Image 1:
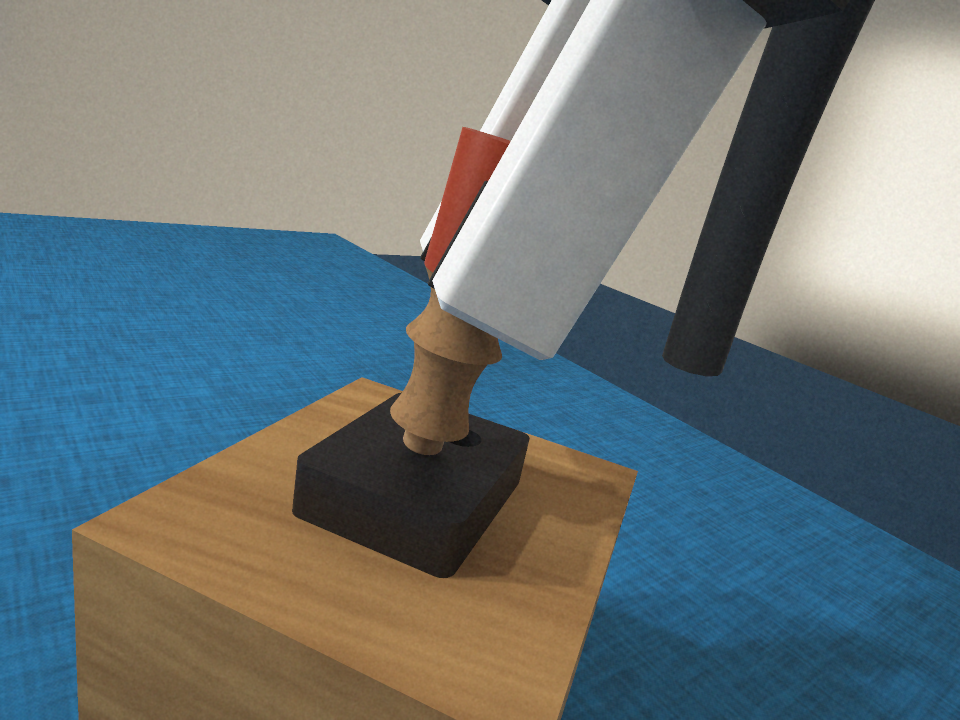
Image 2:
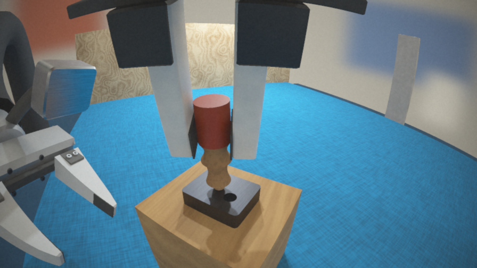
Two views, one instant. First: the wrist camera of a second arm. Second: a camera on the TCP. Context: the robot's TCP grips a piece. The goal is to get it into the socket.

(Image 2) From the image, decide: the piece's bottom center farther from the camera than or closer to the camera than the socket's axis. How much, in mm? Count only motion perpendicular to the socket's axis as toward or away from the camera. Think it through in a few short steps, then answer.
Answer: Image 2: bottom at [219, 186], socket at [230, 197]
Image 1: bottom at [422, 444], socket at [462, 436]
Let g be the gap along the axis, d the offset away from image 2's camera, and s the offset to the right in image 2
s ≈ -6.6 mm
In image 2 it looks 7.0 mm out along the axis: 0.75 g + 0.66 d + 0.02 s = 7.0
In image 1 it looks -7.3 mm across the axis (right is positive): -0.96 d - 0.27 s = -7.3
Solving: g = 1.2 mm, d = 9.5 mm
=> farther, 9.5 mm
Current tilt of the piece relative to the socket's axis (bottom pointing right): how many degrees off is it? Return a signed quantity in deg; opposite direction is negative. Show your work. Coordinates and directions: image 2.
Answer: Bottom at [219, 186]
50 mm back along its center line: [212, 114]
If it were straight, that would be at [218, 110]
The difference has a component of 5.3 px left
At about 1.94 px/mm, that's 5.3 / 1.94 = 2.7 mm
Its top leans asin(2.7 / 50) = 3° that way, so its bottom points right
=> 3
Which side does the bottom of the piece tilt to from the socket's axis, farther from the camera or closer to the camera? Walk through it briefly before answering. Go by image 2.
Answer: Bottom at [219, 186]
50 mm back along its center line: [212, 114]
If it were straight, that would be at [218, 110]
The difference has a component of 3.3 px closer to the camera
At about 0.63 px/mm, that's 3.3 / 0.63 = 5.2 mm
Its top leans asin(5.2 / 50) = 6° that way, so its bottom points farther from the camera
=> farther
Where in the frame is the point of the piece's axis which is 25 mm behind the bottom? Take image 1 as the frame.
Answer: [459, 327]
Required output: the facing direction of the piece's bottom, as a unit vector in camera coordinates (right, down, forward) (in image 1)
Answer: [-0.30, 0.89, 0.36]
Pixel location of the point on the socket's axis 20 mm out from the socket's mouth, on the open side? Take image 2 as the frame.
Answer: [230, 170]
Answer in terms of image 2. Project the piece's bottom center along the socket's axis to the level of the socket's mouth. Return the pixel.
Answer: [219, 187]
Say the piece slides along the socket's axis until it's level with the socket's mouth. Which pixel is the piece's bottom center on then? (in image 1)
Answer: [421, 449]
